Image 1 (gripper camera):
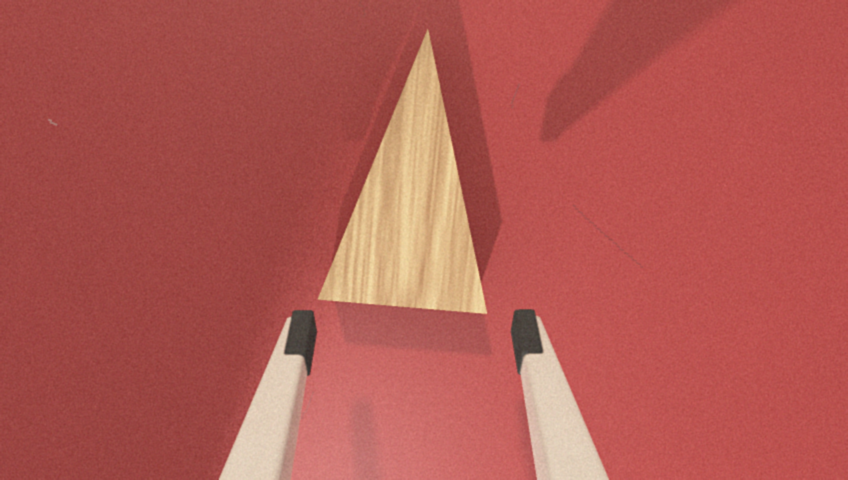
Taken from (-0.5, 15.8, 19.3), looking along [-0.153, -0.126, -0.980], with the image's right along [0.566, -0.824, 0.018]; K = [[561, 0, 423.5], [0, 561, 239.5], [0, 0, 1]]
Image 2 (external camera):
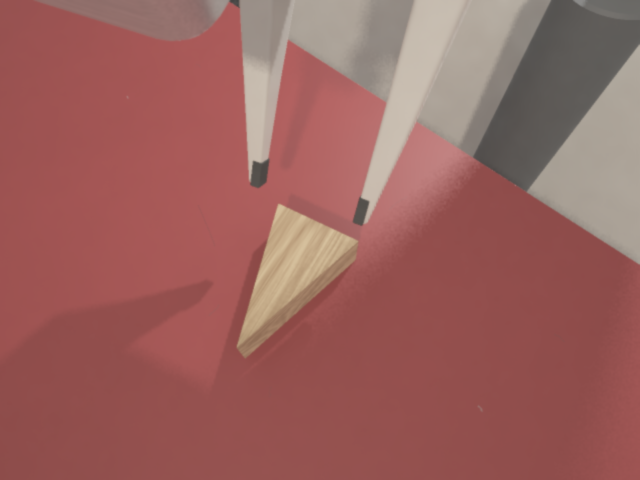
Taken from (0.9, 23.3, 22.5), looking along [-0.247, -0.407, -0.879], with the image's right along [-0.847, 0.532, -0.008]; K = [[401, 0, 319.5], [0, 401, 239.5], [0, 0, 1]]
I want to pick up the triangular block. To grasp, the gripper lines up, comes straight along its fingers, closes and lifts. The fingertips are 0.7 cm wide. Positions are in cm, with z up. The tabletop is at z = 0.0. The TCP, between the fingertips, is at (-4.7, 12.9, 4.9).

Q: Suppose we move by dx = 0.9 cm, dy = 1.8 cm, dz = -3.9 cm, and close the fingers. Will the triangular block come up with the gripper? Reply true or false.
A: false

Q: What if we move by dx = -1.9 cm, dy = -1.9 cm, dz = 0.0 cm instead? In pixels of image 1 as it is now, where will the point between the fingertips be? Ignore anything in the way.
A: (432, 412)

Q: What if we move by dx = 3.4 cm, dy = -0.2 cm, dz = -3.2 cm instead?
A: (481, 205)

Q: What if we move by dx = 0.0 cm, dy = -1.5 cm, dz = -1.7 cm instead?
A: (456, 328)

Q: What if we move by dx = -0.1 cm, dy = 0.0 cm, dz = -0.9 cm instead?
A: (412, 311)

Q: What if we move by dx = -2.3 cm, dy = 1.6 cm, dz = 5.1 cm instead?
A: (273, 469)

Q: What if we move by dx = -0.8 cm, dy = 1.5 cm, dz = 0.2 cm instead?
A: (350, 315)
